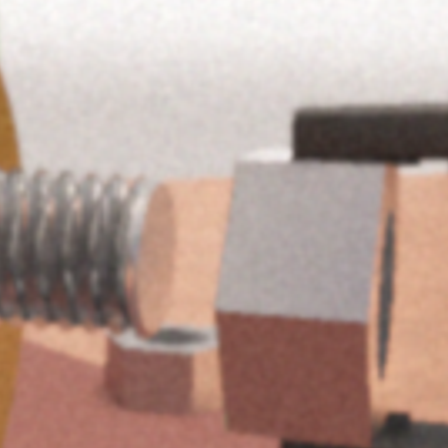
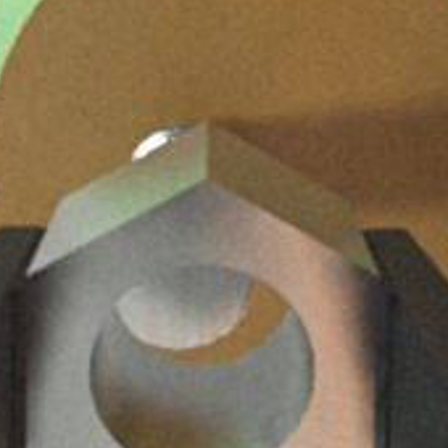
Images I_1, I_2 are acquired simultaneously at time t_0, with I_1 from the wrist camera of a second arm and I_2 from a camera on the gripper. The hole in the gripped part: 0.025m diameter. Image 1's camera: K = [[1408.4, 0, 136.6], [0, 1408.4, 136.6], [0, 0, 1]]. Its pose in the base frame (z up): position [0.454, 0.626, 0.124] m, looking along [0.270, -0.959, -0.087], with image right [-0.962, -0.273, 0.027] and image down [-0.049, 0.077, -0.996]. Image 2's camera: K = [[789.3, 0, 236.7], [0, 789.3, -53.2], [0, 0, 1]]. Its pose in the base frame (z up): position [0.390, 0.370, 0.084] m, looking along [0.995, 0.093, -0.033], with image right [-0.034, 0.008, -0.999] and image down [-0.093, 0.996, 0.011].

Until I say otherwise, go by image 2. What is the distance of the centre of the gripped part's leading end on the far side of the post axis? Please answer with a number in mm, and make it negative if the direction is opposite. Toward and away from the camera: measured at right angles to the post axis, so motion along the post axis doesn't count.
-6.8
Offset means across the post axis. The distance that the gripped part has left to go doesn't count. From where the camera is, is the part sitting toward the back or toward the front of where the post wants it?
front
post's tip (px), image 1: [157, 257]
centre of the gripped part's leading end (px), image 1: [246, 284]
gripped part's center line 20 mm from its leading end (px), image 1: [383, 295]
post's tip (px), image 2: [177, 280]
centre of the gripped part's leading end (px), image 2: [204, 278]
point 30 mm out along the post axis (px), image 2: [167, 416]
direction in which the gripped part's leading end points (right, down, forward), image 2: [-0.03, -0.09, 1.00]
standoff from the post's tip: 11.7 mm
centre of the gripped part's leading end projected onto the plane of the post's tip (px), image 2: [204, 238]
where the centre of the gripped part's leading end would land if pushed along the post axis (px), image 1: [168, 278]
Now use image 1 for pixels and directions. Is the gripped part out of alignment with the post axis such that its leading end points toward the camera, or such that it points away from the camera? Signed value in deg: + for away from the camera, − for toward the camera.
0
